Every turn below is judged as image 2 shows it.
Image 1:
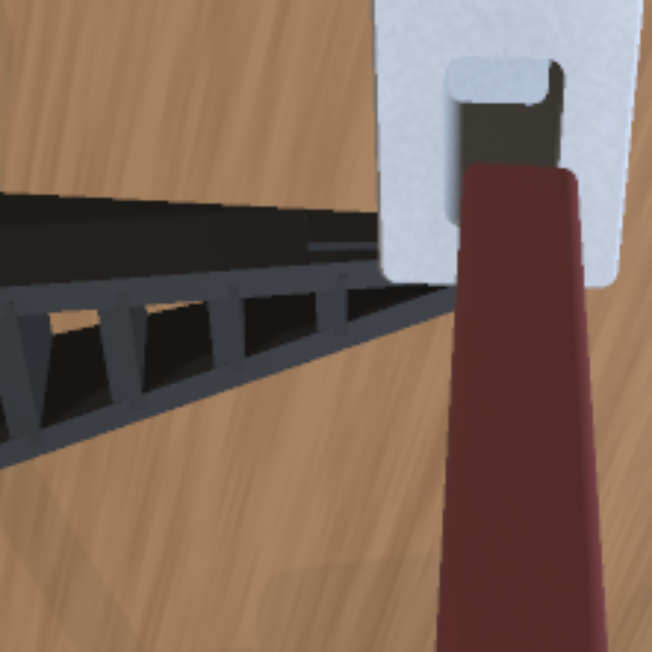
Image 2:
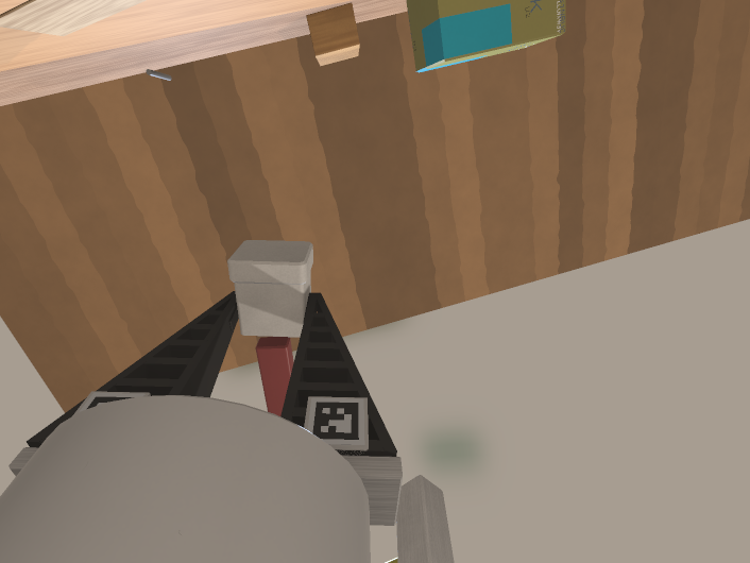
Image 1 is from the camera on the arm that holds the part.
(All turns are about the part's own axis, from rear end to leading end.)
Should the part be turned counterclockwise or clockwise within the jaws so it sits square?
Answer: Clockwise
